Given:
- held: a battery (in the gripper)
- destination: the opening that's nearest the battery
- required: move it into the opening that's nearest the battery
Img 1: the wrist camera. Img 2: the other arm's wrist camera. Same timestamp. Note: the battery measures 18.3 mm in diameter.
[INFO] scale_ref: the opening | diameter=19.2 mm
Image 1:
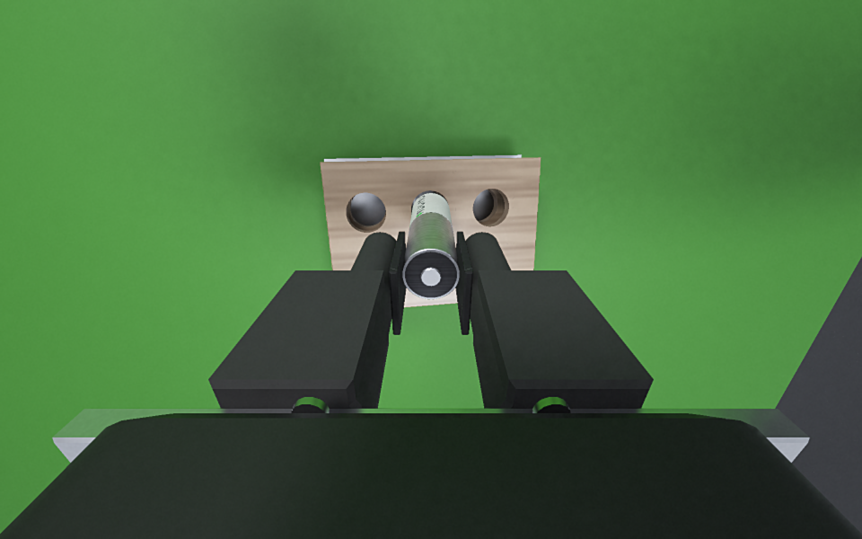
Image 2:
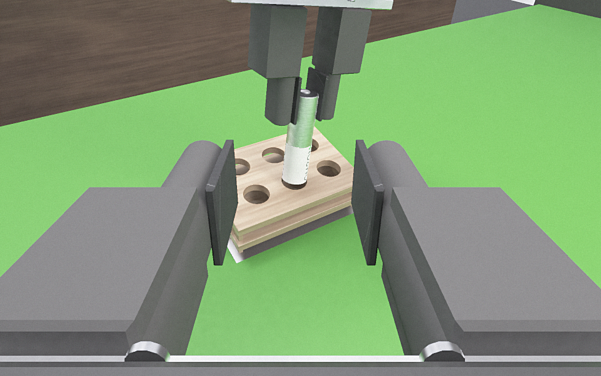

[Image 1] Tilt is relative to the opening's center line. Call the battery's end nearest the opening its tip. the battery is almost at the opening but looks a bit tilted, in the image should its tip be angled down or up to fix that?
its tip should be angled down.

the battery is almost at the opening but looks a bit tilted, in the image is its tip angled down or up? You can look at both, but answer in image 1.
its tip is angled up.

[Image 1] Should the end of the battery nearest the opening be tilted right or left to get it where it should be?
left
